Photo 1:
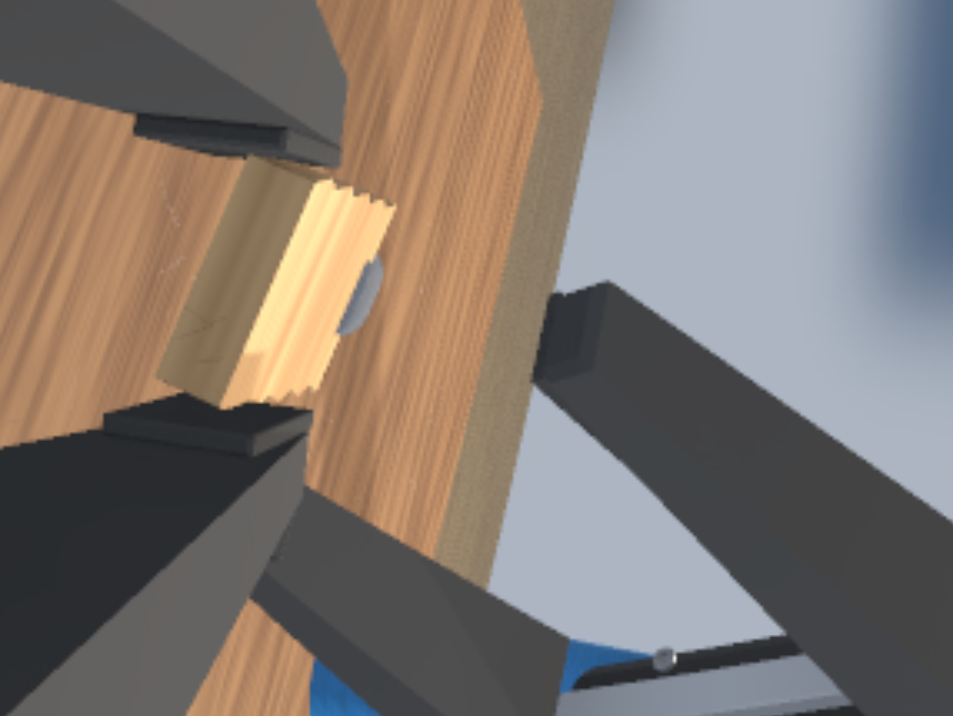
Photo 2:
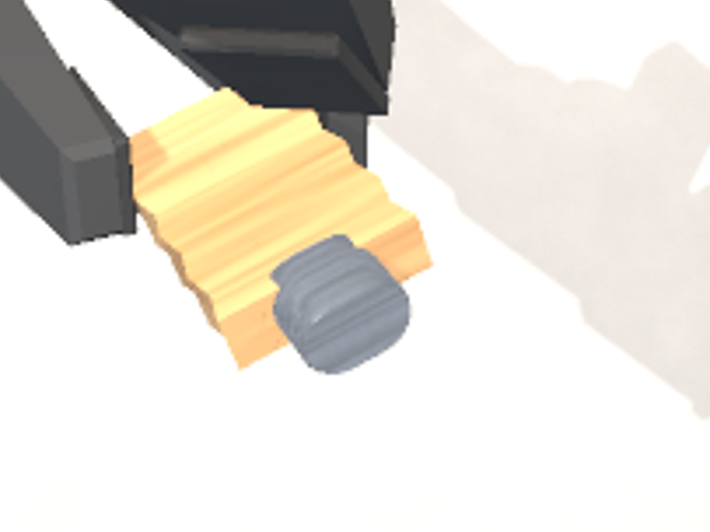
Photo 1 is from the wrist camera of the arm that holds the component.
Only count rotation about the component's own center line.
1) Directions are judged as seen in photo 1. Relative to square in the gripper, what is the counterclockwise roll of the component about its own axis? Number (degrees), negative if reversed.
-17.1
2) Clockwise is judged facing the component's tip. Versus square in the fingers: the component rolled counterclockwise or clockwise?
Counterclockwise
